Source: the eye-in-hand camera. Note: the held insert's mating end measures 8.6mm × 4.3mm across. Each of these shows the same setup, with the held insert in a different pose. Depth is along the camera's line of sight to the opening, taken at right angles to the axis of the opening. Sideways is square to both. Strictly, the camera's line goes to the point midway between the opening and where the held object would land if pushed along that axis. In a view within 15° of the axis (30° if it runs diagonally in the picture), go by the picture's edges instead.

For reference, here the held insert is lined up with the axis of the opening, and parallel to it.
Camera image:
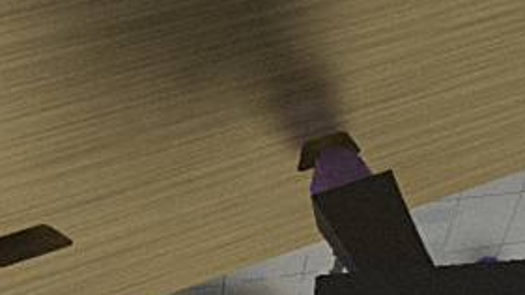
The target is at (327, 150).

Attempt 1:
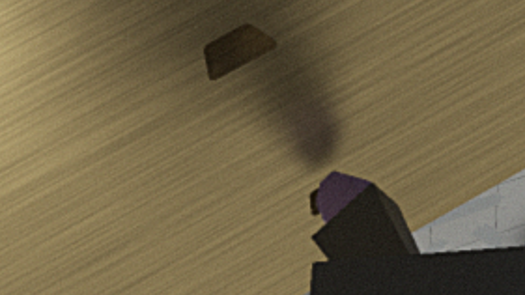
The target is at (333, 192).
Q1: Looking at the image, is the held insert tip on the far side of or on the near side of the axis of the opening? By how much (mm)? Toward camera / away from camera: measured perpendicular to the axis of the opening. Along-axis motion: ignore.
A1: near side, 5 mm
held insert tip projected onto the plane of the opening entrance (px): (325, 169)

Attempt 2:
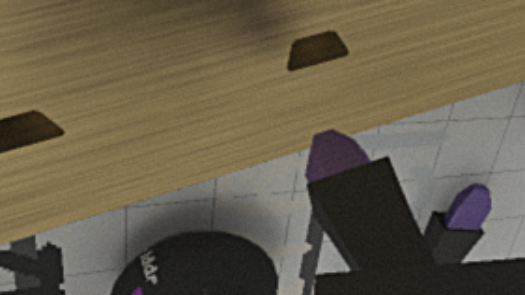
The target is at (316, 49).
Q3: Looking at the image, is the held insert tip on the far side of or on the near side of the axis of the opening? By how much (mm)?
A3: far side, 4 mm
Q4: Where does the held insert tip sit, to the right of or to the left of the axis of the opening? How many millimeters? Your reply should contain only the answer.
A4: left, 5 mm
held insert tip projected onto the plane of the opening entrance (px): (297, 87)

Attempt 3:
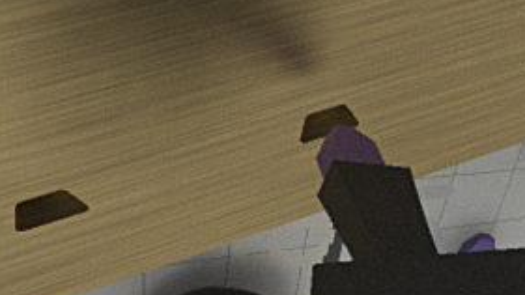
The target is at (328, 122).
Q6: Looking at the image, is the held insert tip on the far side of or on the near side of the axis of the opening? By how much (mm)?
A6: near side, 4 mm
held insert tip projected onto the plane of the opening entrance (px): (322, 98)

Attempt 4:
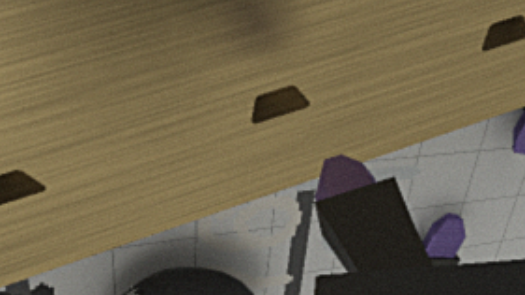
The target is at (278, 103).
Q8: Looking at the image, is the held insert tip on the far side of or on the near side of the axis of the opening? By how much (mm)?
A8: far side, 1 mm
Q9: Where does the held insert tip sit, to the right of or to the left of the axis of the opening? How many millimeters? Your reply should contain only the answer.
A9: right, 3 mm
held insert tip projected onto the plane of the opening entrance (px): (299, 98)

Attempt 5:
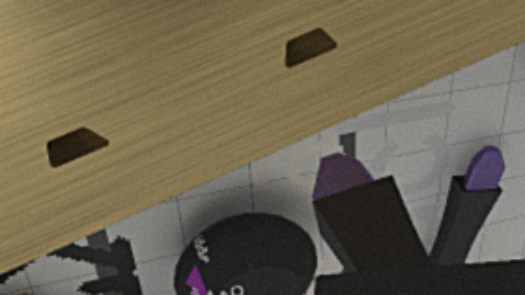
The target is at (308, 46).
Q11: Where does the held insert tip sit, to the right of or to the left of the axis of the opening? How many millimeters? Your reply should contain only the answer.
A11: left, 5 mm
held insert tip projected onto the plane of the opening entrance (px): (276, 59)

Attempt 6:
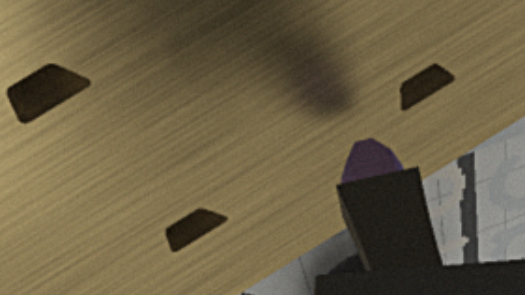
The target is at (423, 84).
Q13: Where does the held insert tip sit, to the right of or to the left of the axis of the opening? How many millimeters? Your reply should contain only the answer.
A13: left, 12 mm
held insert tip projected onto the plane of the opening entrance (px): (352, 125)

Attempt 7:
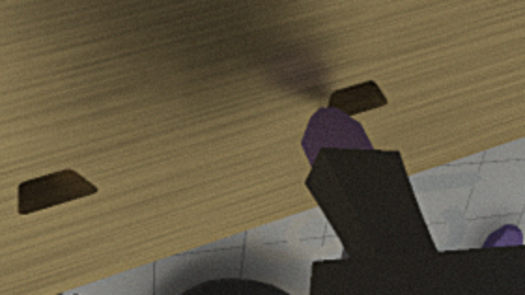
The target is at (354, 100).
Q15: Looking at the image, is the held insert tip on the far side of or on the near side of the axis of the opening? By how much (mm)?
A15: near side, 2 mm
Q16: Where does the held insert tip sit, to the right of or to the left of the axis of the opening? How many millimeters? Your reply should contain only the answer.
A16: left, 4 mm
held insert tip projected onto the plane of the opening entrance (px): (320, 103)
